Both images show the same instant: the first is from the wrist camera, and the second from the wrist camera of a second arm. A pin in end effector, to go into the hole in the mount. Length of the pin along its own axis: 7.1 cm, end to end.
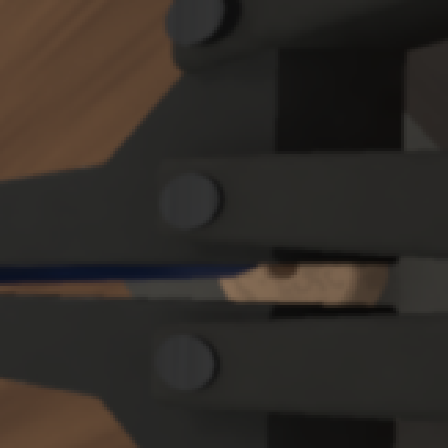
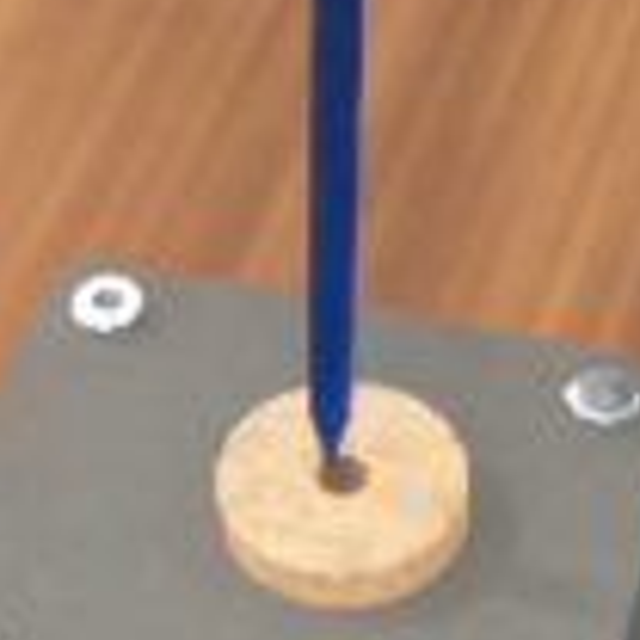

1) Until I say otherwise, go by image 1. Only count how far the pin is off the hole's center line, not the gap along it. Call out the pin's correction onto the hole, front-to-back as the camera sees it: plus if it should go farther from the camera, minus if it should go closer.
-1 mm
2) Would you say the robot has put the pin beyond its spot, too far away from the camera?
Yes
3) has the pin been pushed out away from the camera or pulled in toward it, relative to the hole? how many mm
pushed out away from the camera, 1 mm
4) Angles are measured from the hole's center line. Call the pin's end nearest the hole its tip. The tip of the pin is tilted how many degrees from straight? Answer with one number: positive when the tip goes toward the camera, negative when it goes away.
-8°
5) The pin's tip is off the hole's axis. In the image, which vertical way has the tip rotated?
Down
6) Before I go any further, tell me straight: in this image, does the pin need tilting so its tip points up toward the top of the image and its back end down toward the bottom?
Yes
